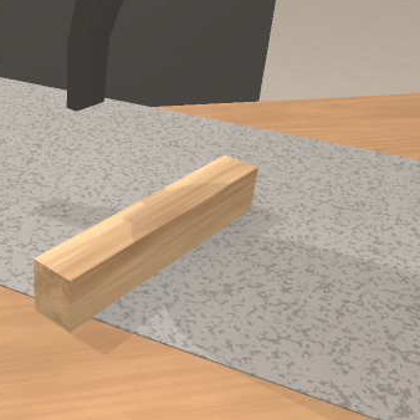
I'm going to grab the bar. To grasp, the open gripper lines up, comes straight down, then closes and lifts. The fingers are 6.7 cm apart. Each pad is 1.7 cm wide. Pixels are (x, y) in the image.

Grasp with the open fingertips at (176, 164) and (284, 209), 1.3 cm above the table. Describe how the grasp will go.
It's held firmly, and lifts cleanly.
